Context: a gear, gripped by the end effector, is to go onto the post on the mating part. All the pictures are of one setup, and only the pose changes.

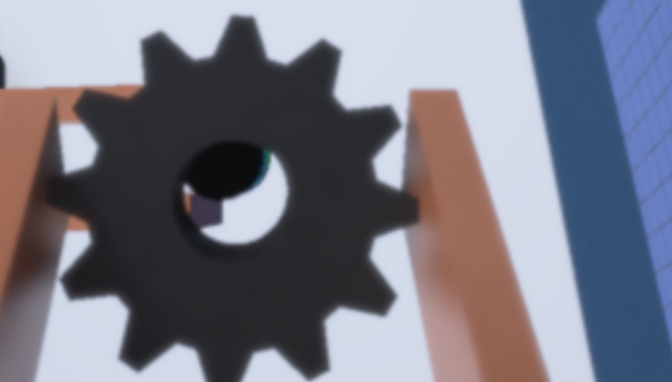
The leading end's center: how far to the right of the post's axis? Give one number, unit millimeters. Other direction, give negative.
1.7
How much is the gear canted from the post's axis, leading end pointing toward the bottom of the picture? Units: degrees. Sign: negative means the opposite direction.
-1
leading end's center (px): [235, 190]
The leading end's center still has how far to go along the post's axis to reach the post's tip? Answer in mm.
Can't tell exactly when looking along the axis: roughly 0 to 5 mm. A look from the side would help.

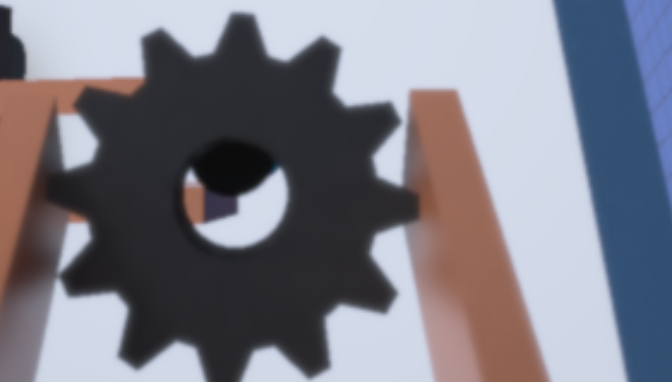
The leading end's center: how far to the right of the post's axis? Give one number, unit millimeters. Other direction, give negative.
0.5
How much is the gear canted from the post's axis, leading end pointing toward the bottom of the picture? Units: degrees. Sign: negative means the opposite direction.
2
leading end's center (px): [235, 193]
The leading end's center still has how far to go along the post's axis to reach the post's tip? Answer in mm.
Can't tell exactly when looking along the axis: roughly 0 to 5 mm. A look from the side would help.

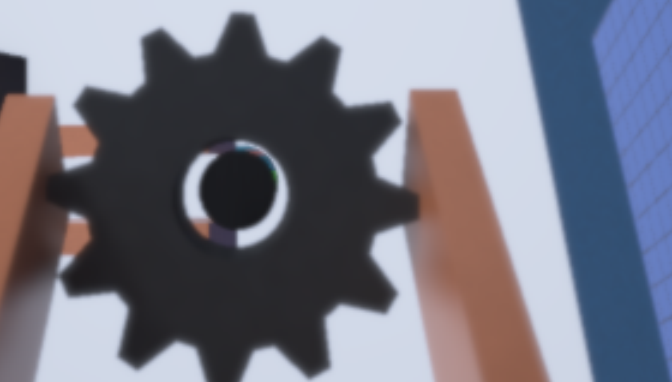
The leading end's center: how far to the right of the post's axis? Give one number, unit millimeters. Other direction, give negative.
0.0
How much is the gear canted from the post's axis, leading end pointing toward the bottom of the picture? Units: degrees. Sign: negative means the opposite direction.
0
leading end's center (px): [235, 193]
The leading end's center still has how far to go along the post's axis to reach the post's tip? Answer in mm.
Can't tell exactly when looking along the axis: roughly 7 to 21 mm. A look from the side would help.

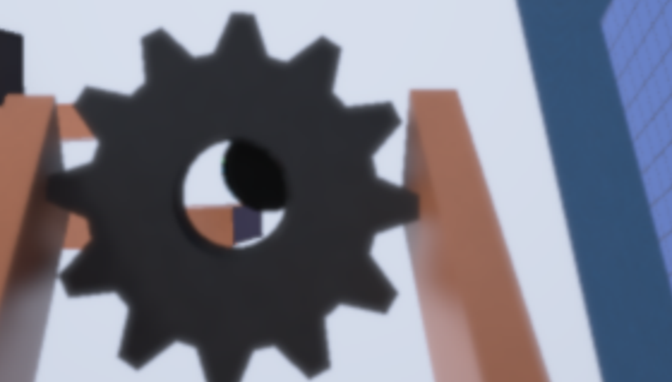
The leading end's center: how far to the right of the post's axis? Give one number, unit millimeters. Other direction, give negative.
-3.5
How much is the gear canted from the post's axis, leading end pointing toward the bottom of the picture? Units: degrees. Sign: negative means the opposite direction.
0
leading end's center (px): [235, 193]
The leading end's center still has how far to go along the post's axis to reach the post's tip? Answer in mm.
Can't tell exactly when looking along the axis: roughly 0 to 3 mm. A look from the side would help.

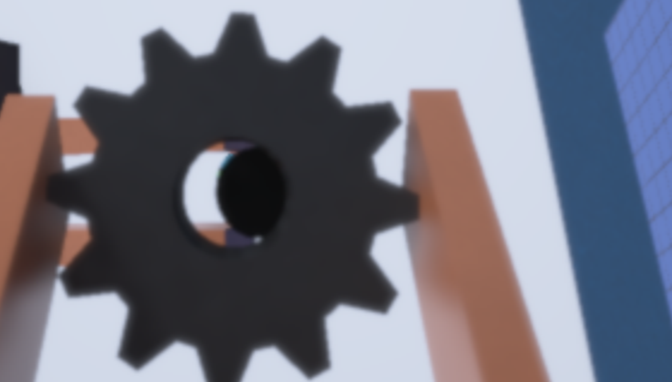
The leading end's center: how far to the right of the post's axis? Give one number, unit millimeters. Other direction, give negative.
-2.7
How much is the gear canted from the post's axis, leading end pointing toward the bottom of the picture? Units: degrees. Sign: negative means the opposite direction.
0
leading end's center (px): [235, 193]
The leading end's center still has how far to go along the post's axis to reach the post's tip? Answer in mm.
Can't tell exactly when looking along the axis: roughly 0 to 3 mm. A look from the side would help.

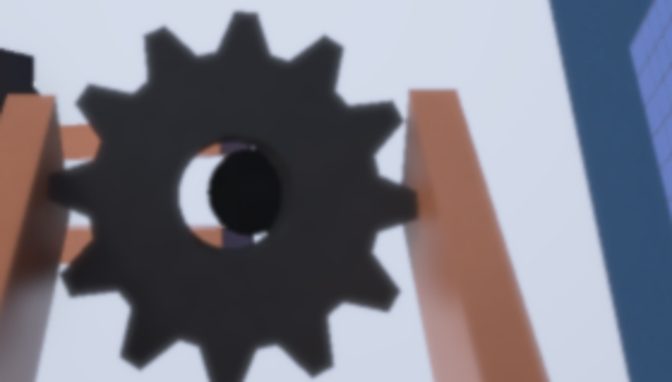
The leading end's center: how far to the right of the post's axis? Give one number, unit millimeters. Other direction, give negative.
-1.7
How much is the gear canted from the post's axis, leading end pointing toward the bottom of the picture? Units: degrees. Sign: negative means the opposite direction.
0
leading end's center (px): [231, 194]
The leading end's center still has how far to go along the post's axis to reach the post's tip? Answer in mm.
Can't tell exactly when looking along the axis: roughly 0 to 11 mm. A look from the side would help.

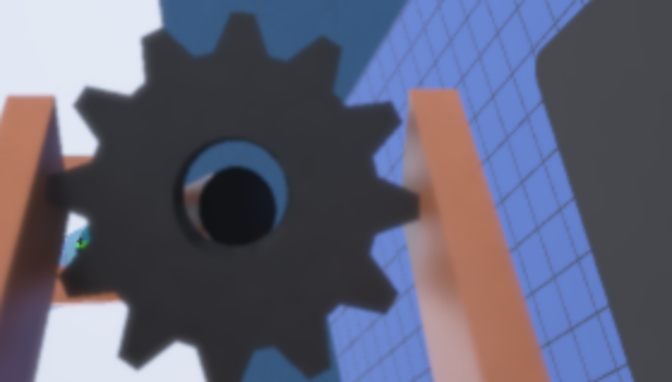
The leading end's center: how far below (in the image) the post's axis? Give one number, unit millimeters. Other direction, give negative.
-1.6
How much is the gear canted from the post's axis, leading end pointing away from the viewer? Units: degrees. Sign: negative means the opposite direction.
21
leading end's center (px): [235, 193]
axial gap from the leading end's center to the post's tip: 10.9 mm

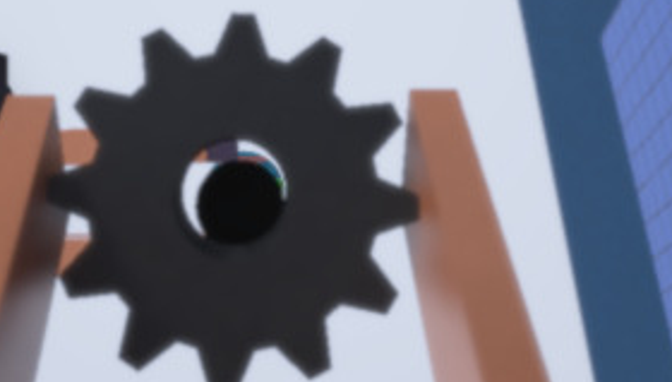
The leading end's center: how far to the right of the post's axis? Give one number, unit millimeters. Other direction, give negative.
-0.6
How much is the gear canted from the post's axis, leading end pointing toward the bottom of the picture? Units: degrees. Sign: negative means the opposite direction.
0
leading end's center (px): [234, 192]
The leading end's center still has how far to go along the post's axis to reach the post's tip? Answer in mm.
Can't tell exactly when looking along the axis: roughly 0 to 4 mm. A look from the side would help.
